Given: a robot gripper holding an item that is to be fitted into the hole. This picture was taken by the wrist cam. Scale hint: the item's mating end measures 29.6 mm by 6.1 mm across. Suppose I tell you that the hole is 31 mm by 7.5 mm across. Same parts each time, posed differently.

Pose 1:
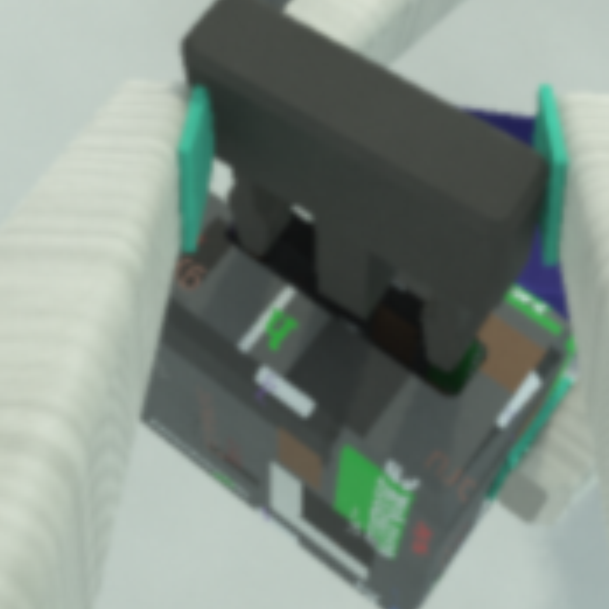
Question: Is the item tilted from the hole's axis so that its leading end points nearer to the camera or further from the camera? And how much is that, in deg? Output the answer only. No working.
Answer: 1 deg nearer
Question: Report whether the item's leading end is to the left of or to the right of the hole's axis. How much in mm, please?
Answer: 0.3 mm right
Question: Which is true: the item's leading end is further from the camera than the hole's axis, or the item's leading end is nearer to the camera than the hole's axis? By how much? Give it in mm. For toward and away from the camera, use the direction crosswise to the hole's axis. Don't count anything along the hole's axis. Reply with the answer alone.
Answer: 0.4 mm further
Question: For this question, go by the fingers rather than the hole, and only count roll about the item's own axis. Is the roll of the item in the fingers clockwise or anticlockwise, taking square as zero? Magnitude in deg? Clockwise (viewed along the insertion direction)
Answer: 31 deg clockwise
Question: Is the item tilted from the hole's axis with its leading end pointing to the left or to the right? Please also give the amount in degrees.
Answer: 2 deg right
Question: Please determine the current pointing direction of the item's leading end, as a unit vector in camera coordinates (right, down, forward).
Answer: [0.00, 0.53, 0.85]
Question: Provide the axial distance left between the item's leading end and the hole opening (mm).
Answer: 0.7

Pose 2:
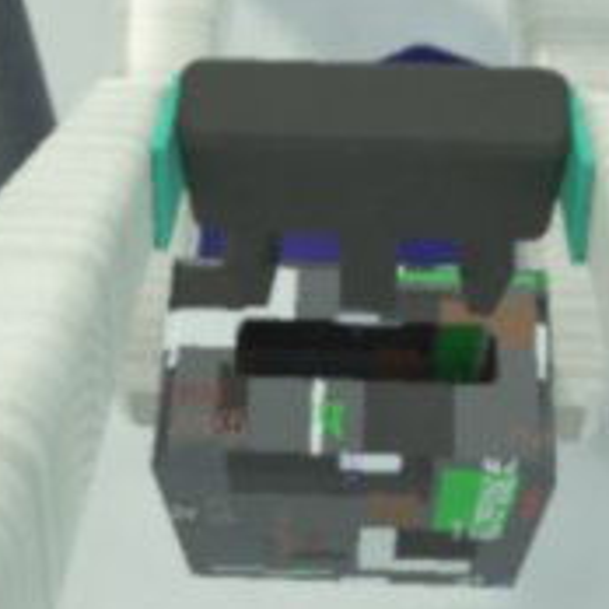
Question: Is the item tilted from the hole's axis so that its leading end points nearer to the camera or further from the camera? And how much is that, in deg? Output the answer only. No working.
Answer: 0 deg
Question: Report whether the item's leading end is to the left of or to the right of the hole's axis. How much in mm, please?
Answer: 0.0 mm
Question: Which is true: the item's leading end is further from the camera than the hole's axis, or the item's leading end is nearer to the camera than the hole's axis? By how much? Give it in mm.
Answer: 0.0 mm
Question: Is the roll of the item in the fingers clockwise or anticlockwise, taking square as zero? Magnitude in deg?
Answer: 0 deg
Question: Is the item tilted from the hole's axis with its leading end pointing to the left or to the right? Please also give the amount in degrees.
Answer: 0 deg
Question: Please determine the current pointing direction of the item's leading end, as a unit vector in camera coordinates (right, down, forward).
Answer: [0.00, 0.53, 0.85]
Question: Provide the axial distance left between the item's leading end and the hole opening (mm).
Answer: 18.7

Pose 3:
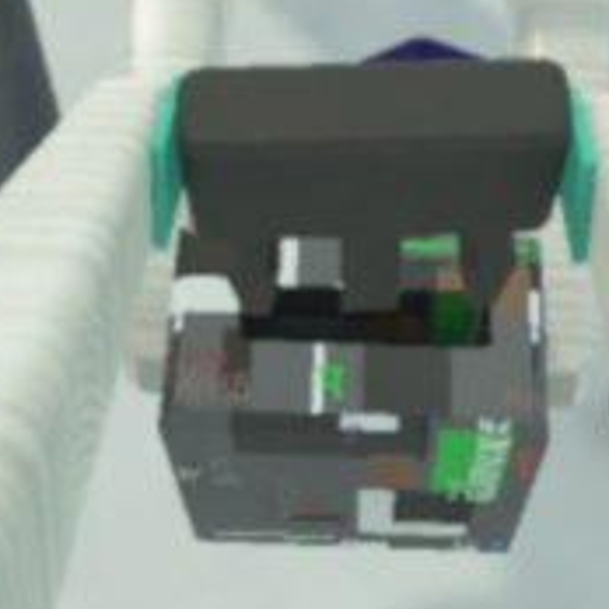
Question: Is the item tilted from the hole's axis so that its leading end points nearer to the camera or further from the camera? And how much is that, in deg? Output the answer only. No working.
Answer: 0 deg
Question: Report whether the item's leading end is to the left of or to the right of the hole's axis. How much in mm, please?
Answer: 0.2 mm right
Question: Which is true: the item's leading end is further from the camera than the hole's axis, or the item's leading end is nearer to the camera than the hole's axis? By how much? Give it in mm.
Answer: 5.8 mm nearer
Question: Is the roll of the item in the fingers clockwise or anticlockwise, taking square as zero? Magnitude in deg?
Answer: 4 deg anticlockwise
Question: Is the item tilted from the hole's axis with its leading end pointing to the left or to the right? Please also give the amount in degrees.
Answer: 0 deg
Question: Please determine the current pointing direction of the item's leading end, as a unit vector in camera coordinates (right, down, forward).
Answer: [0.00, 0.53, 0.85]
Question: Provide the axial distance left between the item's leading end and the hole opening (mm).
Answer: 22.4

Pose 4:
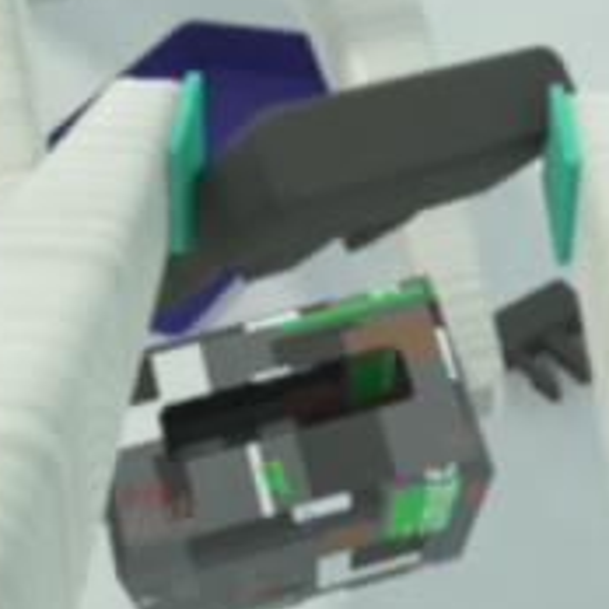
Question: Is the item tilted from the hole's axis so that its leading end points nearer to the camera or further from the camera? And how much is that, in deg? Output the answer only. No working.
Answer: 6 deg further
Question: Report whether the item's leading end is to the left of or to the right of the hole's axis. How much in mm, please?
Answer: 1.9 mm left
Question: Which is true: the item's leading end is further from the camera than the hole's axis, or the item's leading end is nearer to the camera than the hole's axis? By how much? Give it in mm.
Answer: 7.4 mm further
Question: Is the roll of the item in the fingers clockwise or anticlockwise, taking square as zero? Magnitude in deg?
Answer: 26 deg anticlockwise
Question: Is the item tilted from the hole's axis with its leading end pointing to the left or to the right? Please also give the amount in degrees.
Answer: 25 deg left
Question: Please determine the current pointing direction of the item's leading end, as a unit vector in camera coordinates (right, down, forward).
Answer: [-0.45, 0.40, 0.80]
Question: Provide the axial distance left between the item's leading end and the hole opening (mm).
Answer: 30.1

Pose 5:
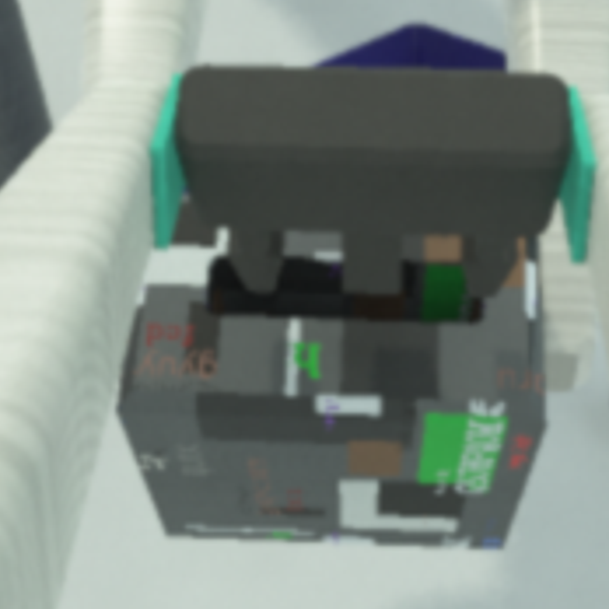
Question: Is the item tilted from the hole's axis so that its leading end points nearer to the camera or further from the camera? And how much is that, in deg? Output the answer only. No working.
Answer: 4 deg further
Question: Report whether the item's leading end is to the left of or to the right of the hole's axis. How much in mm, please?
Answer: 2.9 mm right
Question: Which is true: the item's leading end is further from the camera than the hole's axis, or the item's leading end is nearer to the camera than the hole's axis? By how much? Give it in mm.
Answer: 0.1 mm nearer
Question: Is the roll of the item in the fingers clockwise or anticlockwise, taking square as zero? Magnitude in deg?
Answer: 0 deg
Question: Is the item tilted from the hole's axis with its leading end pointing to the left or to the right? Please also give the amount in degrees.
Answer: 1 deg right
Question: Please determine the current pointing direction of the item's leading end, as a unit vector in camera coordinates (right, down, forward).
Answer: [0.02, 0.47, 0.88]
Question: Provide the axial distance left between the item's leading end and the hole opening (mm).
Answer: 6.0

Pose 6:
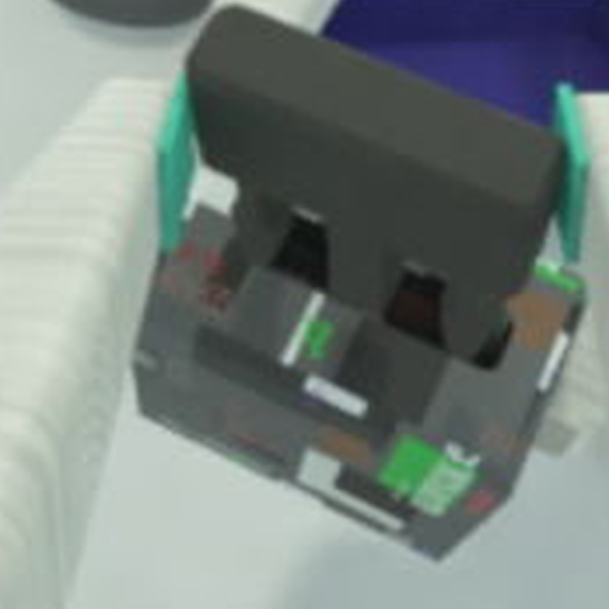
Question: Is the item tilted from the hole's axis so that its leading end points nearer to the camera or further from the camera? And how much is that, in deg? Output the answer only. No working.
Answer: 4 deg nearer
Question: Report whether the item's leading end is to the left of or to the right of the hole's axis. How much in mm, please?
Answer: 1.2 mm left
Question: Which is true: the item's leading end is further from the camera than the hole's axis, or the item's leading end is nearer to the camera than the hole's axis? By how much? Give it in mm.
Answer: 2.1 mm nearer
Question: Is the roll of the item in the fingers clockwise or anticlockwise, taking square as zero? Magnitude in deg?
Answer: 24 deg clockwise
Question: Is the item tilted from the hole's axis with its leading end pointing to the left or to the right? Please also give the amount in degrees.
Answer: 7 deg right
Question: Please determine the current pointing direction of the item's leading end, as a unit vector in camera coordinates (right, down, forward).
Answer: [0.00, 0.53, 0.85]
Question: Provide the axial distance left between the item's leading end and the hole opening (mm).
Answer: 4.5

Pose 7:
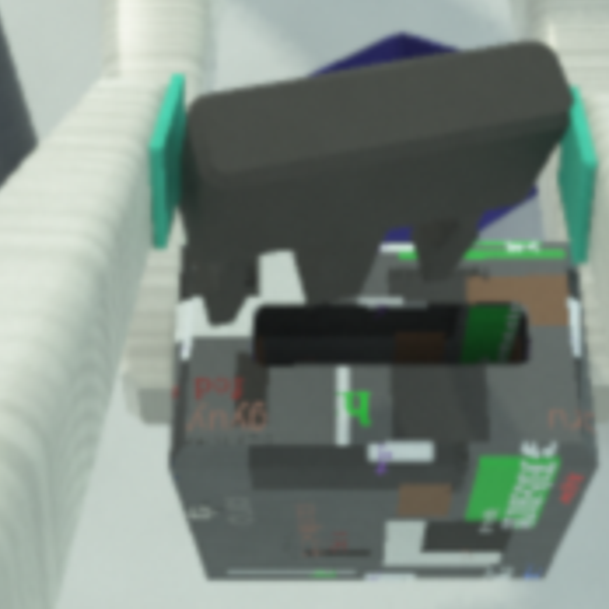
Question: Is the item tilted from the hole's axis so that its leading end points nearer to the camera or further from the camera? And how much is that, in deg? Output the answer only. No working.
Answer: 2 deg further
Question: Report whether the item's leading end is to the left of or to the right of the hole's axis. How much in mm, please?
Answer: 7.3 mm left
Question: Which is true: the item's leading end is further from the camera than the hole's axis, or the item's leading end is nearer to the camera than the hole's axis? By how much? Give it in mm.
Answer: 2.6 mm further
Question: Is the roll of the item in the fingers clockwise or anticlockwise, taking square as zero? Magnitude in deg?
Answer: 18 deg anticlockwise
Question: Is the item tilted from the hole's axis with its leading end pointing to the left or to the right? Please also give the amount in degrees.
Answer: 9 deg left
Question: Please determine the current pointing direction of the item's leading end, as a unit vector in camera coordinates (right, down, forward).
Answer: [-0.15, 0.50, 0.85]
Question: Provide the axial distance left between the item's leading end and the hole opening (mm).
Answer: 9.2

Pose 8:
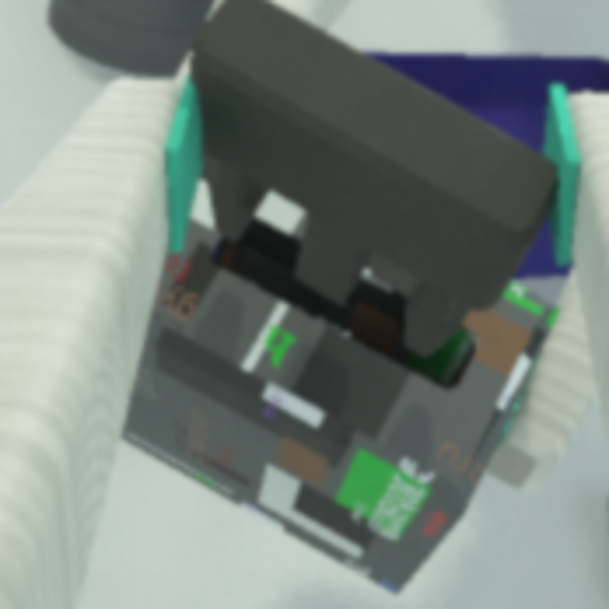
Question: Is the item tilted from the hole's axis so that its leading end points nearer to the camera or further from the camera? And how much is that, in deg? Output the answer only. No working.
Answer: 0 deg
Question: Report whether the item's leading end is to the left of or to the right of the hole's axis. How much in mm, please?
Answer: 2.0 mm left
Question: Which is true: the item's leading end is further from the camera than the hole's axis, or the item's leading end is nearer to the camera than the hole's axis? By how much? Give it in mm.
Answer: 0.4 mm further
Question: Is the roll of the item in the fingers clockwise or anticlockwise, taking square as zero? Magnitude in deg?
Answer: 28 deg clockwise
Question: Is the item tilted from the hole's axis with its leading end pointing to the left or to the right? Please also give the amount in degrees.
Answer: 0 deg
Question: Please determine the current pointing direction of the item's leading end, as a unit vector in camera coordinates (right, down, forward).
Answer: [-0.10, 0.48, 0.87]
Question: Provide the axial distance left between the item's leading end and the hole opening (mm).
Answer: 6.1
